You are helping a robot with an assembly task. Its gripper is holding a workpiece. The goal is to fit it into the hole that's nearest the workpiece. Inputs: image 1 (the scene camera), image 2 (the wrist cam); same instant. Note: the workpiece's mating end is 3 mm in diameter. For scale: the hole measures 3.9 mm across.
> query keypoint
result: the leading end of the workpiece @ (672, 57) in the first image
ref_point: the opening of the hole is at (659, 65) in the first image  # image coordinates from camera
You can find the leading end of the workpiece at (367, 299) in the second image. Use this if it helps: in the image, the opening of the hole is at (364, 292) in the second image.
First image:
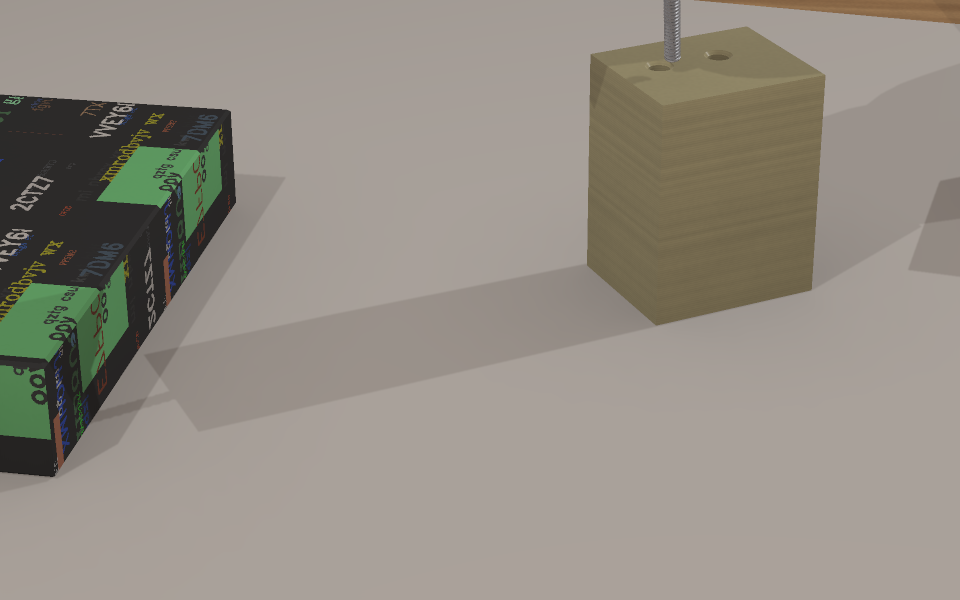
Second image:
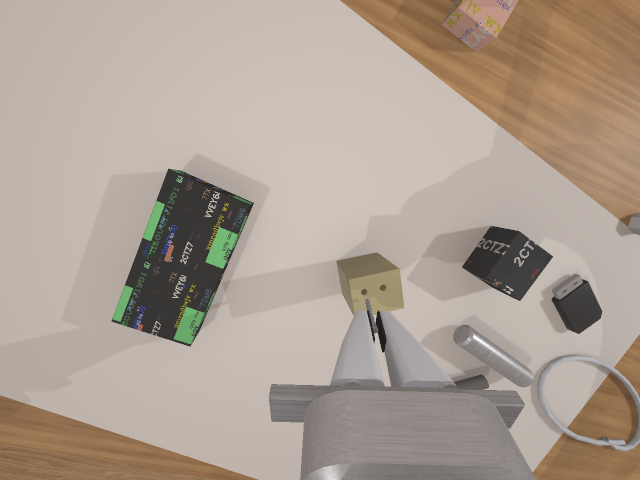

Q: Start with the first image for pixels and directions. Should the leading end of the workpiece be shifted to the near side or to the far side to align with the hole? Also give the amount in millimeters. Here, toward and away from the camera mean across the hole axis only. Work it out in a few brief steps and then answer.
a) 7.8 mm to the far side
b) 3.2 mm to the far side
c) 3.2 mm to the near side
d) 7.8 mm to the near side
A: The first image: tip at (672, 57), hole at (659, 65)
The second image: tip at (367, 299), hole at (364, 292)
Let g be the gap along the axis, d the offset away from the first image's camera, and s the offset to the right in the first image
s ≈ 2.3 mm
In the first image it looks 1.5 mm out along the axis: 0.93 g + 0.36 d = 1.5
In the second image it looks -1.3 mm across the axis (right is positive): 0.82 d + 0.57 s = -1.3
Solving: g = 2.8 mm, d = -3.2 mm
Final answer: b

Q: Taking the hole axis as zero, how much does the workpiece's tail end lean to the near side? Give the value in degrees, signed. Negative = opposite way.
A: +18

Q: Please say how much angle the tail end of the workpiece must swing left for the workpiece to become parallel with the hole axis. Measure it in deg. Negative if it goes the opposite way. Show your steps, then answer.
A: Tip at (672, 57)
10 mm back along its center line: (672, 12)
If it were straight, that would be at (674, 3)
The difference has a component of 1.8 px left
At about 5.79 px/mm, that's 1.8 / 5.79 = 0.3 mm
Its tail end leans asin(0.3 / 10) = 2° that way, so its tip points right
Final answer: -2

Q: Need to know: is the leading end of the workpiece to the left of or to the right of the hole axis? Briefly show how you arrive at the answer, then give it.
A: Tip at (672, 57), hole at (659, 65)
Gap along the axis ≈ 2.8 mm
Pushed straight in, it lands at (671, 72)
Its miss has a component of 12.8 px right
Scale that way ≈ 5.67 px/mm
Offset = 12.8 / 5.67 = 2.3 mm
Final answer: right
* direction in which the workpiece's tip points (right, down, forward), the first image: [0.06, 0.71, 0.71]
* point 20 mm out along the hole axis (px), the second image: (374, 306)
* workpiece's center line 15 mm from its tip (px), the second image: (371, 317)
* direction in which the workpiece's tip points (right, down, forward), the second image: [0.02, -0.46, 0.89]
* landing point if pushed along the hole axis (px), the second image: (366, 298)
